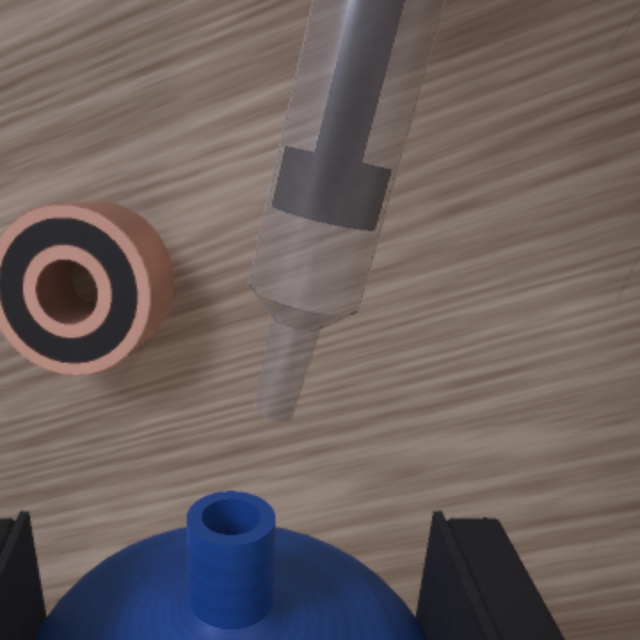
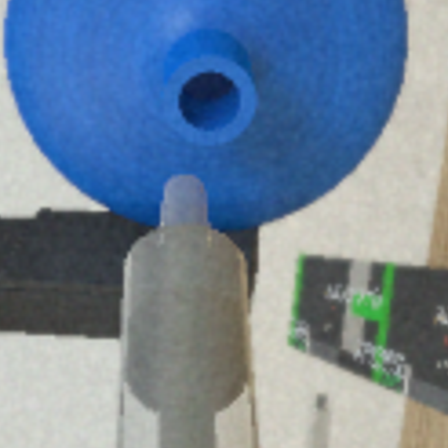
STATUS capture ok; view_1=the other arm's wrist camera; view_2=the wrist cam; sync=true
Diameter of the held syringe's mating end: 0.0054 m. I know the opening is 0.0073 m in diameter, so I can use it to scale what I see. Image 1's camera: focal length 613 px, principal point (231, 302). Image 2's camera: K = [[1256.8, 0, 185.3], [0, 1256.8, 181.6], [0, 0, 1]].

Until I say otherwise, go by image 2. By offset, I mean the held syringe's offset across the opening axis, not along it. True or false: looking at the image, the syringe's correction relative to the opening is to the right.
True
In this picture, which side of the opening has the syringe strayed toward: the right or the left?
It has strayed toward the left.
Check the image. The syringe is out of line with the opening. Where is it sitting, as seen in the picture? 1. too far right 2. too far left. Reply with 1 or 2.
2
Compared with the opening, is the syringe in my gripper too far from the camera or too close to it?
It's too far from the camera.
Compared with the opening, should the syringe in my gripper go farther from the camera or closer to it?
It should go closer to the camera.
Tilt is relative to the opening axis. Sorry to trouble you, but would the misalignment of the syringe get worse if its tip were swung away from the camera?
No
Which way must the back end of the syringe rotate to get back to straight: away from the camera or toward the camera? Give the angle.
Toward the camera, 12°
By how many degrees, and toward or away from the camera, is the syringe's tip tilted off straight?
12 degrees, toward the camera.
